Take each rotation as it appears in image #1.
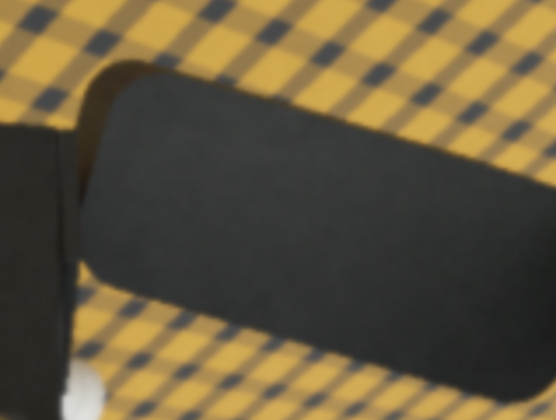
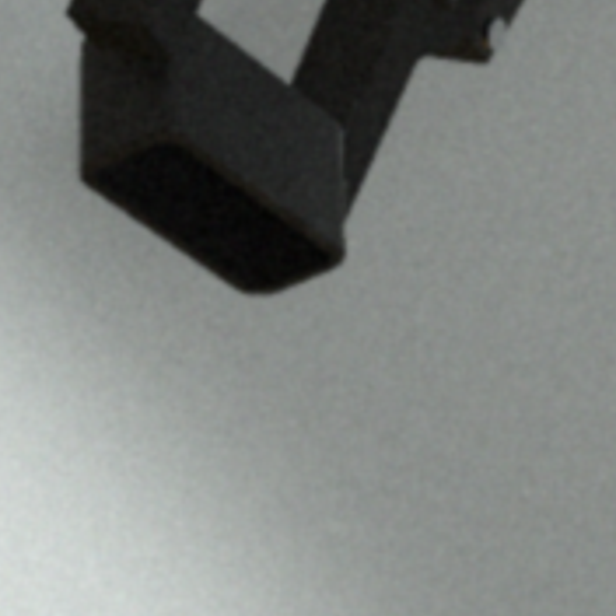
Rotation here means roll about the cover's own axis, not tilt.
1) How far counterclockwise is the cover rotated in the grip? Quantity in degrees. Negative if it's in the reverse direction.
-12
